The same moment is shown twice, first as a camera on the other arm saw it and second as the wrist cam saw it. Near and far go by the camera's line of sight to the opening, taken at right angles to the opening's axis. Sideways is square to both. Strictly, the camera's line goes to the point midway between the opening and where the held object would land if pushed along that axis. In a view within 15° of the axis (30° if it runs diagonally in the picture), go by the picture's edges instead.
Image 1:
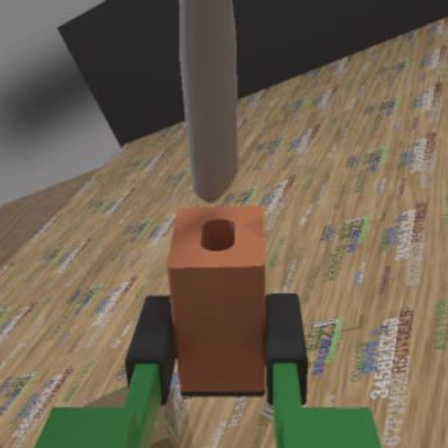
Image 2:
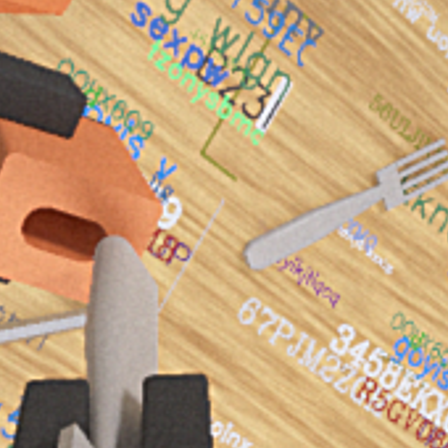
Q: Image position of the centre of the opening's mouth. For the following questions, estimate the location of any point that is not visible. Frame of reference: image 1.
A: (218, 234)
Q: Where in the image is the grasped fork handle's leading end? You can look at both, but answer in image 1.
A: (216, 192)
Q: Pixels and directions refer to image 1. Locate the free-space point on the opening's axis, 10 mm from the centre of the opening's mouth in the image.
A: (216, 194)
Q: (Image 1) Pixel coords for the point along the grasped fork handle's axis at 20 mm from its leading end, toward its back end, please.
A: (212, 119)
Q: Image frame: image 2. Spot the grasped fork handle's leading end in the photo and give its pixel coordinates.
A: (127, 264)
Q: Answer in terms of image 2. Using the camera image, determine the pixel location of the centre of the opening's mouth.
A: (64, 234)
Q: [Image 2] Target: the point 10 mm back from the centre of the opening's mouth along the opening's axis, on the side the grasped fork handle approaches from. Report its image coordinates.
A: (76, 260)
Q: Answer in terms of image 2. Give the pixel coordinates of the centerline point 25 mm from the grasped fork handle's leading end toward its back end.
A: (123, 323)
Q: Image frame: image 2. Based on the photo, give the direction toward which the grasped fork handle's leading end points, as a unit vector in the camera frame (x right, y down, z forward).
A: [0.06, -0.48, 0.87]
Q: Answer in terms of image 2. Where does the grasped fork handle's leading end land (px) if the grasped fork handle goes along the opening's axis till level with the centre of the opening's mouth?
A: (119, 249)
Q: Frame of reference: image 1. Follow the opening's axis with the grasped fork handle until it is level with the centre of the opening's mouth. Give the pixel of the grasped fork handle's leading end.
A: (217, 214)
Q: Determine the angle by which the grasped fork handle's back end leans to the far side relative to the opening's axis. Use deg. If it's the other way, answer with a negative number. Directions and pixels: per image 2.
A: -11.1
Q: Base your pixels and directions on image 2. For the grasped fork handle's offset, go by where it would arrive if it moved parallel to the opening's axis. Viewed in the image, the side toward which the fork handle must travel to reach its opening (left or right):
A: Left
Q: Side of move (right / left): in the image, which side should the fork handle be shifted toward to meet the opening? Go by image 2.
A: Left
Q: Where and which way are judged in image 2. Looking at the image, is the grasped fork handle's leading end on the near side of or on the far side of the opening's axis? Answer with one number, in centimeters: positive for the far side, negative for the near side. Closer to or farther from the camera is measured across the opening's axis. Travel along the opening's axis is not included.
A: +0.7
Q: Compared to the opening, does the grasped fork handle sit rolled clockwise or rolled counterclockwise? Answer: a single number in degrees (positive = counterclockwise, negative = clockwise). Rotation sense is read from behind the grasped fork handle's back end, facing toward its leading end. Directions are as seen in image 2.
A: -33.1
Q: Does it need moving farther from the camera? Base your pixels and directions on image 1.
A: No.
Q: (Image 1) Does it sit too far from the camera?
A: Yes.
